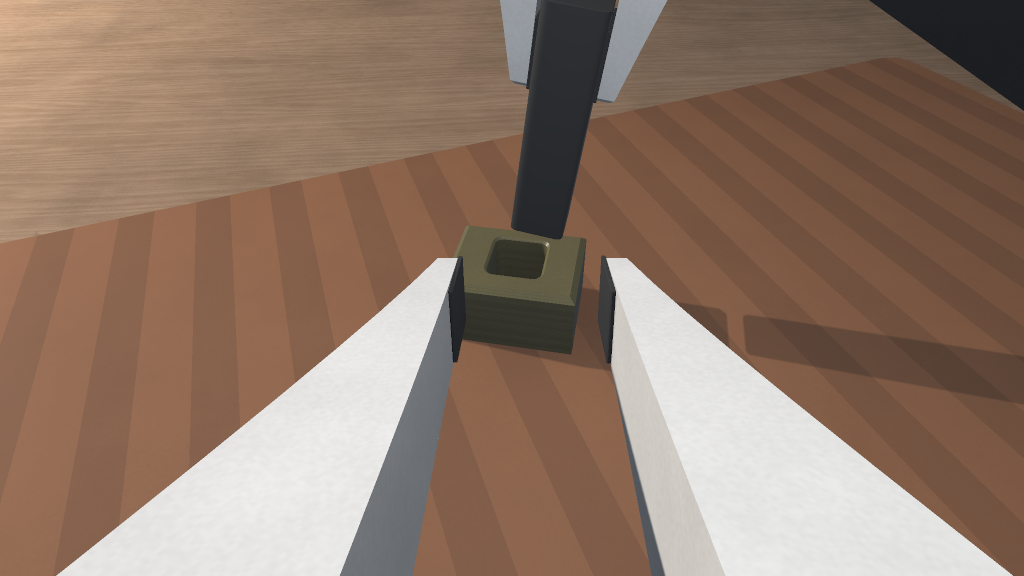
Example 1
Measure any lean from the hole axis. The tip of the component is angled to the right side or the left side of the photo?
It is angled to the left side.
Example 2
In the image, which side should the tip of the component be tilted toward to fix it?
Right
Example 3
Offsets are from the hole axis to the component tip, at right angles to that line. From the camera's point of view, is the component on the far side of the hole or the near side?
The far side
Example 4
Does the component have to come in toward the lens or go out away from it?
in
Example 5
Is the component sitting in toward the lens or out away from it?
out
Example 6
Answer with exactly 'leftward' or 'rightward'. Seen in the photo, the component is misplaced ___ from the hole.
rightward
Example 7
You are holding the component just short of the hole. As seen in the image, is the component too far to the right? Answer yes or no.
Yes
